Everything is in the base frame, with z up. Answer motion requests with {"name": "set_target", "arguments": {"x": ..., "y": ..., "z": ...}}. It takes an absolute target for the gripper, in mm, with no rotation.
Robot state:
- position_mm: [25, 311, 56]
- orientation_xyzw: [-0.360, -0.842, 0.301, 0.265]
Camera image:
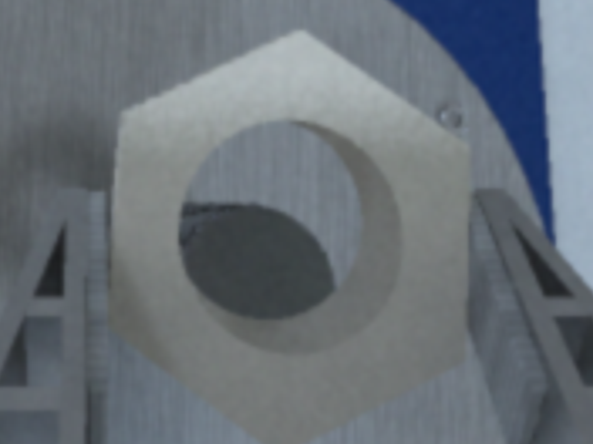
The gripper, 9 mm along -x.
{"name": "set_target", "arguments": {"x": 16, "y": 311, "z": 56}}
